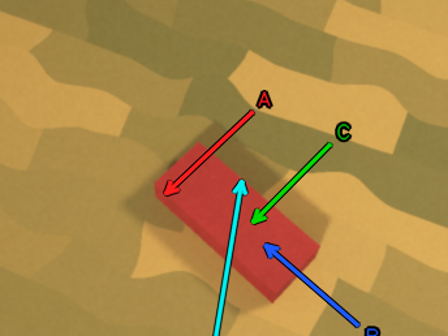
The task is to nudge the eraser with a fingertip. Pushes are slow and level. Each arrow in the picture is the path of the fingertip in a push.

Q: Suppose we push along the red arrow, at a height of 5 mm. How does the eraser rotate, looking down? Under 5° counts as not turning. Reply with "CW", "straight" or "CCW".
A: CCW
